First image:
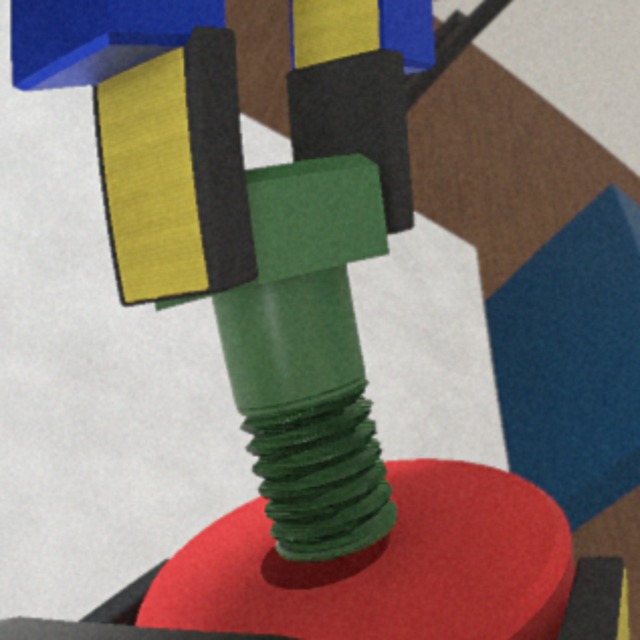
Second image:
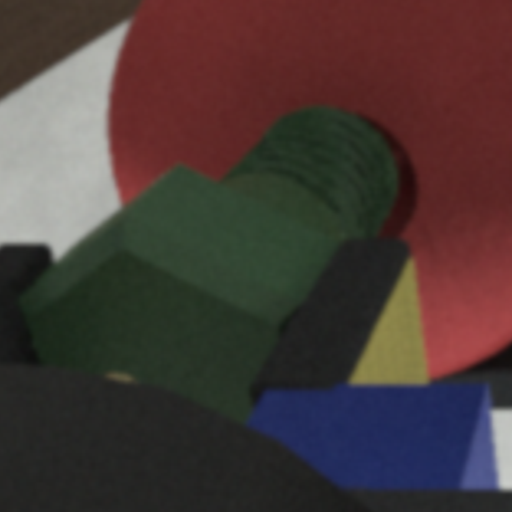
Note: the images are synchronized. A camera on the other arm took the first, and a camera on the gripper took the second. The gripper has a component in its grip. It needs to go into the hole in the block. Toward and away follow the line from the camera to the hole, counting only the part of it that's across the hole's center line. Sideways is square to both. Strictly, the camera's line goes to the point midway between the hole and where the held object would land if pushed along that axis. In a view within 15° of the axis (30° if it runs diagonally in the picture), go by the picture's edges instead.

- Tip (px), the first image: (337, 534)
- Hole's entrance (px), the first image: (324, 550)
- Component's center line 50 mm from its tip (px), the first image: (265, 194)
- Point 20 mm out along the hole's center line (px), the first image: (291, 428)
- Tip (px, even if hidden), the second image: (329, 172)
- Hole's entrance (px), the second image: (342, 185)
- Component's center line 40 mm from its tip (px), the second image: (211, 330)
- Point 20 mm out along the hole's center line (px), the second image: (300, 246)
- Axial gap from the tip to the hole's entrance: 3 mm
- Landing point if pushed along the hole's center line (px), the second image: (334, 165)
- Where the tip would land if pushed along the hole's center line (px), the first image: (341, 549)
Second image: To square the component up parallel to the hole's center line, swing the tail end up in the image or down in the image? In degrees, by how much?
Up, 3°
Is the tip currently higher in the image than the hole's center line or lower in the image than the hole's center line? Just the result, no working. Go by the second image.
Higher
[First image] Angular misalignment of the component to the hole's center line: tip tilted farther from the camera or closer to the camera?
Closer
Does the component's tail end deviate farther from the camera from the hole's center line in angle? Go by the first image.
Yes
